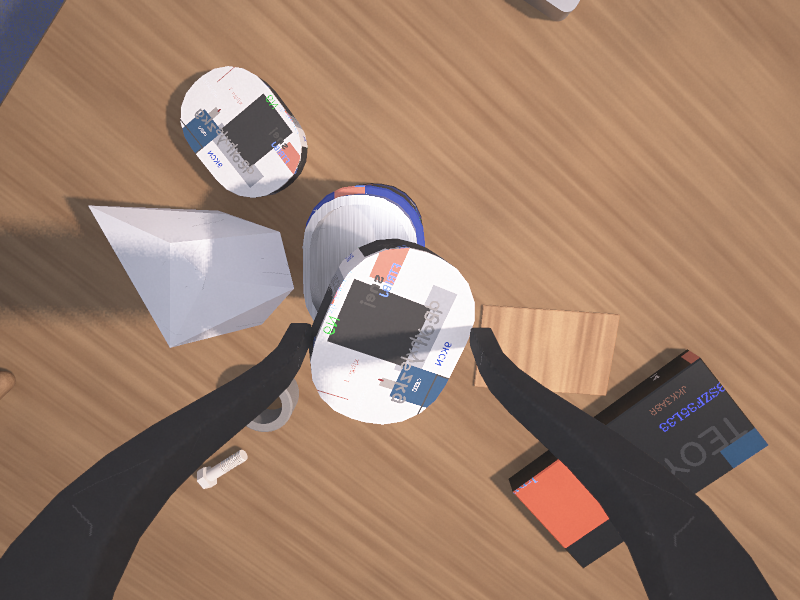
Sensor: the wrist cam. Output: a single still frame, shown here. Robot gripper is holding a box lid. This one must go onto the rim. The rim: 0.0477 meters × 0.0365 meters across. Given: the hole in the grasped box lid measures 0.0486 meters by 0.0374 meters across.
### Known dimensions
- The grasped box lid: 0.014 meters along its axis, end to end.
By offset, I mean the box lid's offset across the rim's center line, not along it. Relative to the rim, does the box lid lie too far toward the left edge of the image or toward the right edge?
It lies too far toward the right edge.
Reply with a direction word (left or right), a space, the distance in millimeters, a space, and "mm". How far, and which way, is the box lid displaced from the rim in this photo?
right 8.7 mm
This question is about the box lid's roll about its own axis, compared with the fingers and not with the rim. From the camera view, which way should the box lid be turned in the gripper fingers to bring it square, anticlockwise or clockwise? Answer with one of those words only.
anticlockwise
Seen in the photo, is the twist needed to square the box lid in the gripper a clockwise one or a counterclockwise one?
It's a counterclockwise twist.
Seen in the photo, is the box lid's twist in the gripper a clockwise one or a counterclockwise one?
It's a clockwise twist.
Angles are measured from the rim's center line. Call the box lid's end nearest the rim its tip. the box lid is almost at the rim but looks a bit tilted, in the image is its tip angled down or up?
its tip is angled up.
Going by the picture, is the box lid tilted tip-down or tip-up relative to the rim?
tip-up
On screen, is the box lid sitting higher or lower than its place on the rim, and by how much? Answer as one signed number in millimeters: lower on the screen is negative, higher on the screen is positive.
-13.2 mm
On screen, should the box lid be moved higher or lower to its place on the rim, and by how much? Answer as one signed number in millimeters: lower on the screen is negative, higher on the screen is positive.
+13.2 mm
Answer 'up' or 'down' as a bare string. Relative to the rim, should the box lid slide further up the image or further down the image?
up
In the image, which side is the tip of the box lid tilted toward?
Left
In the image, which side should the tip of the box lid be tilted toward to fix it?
Right
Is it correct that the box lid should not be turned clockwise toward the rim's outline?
Yes
